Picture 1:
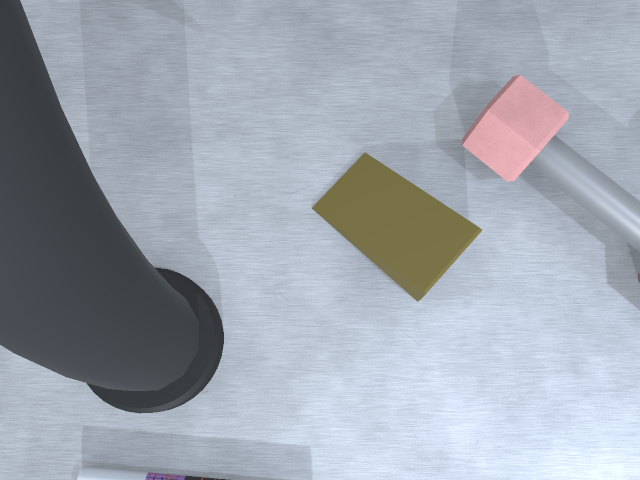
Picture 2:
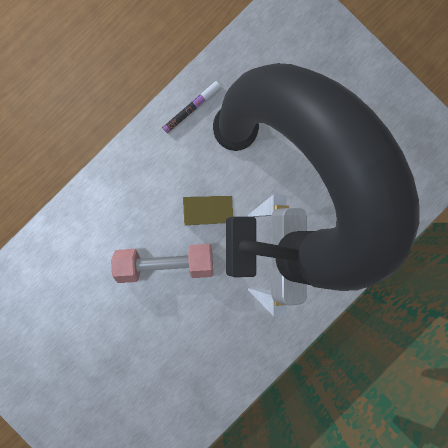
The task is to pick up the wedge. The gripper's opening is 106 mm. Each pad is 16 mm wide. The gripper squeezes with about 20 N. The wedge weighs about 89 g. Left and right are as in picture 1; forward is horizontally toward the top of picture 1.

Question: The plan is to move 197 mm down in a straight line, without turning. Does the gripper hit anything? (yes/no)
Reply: yes
